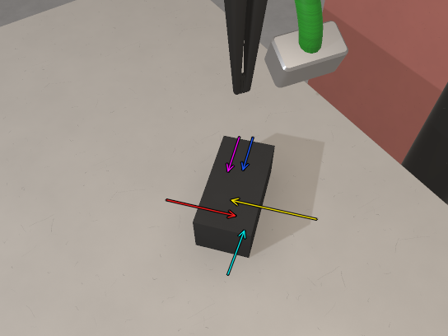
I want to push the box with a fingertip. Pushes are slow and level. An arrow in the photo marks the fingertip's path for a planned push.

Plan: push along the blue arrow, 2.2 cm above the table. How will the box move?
It slides along with almost no turn.

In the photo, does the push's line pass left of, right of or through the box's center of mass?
Through it

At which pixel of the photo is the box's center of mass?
[235, 194]

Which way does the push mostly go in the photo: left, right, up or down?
down

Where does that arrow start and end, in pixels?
From [252, 137] to [243, 169]
